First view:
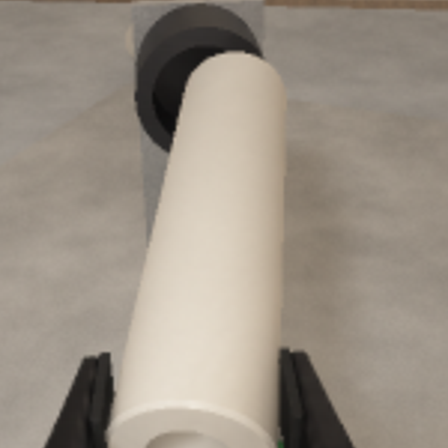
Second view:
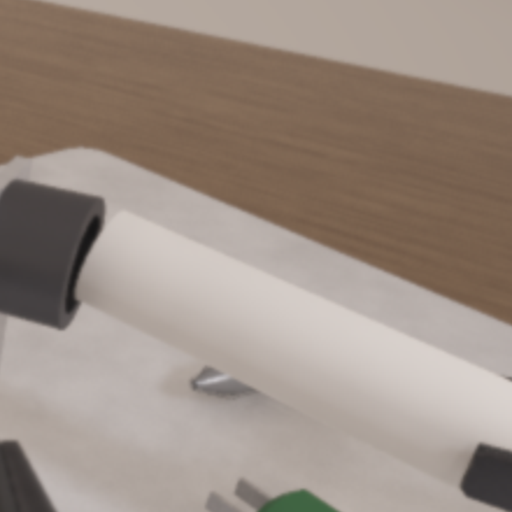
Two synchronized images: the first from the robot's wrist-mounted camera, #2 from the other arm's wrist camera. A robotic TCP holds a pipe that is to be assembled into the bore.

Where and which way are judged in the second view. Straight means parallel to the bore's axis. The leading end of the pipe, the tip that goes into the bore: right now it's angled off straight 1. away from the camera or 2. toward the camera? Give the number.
1

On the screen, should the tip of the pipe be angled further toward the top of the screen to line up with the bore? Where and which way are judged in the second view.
No

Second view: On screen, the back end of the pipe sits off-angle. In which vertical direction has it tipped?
Down

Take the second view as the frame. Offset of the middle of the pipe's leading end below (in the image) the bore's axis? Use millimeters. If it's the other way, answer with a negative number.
-3

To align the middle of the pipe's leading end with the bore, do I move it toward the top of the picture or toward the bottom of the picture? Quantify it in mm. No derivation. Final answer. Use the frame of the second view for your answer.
Down, 3 mm

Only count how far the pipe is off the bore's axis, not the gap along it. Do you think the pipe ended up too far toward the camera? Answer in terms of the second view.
No

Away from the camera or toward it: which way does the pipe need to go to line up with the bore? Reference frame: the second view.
toward

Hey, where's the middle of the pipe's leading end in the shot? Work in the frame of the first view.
[234, 100]

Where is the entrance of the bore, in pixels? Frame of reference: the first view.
[204, 98]

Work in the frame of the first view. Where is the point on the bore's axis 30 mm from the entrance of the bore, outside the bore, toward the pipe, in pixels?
[212, 145]

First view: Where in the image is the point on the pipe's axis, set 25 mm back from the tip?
[228, 154]

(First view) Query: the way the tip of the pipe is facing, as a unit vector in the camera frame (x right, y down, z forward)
[0.12, -0.70, 0.71]

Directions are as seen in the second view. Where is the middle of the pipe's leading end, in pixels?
[101, 256]

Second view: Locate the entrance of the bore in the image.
[82, 265]

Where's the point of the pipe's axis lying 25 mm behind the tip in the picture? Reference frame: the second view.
[189, 297]

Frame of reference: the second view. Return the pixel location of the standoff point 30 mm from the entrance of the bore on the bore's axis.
[200, 294]

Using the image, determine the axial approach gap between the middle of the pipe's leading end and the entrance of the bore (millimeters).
3 mm

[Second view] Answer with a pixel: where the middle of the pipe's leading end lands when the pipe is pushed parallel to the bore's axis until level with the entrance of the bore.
[91, 253]

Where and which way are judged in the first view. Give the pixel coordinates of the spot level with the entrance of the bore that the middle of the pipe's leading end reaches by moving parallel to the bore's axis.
[233, 96]

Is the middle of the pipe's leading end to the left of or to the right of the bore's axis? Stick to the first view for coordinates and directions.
Right

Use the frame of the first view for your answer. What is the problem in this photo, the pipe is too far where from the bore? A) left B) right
B
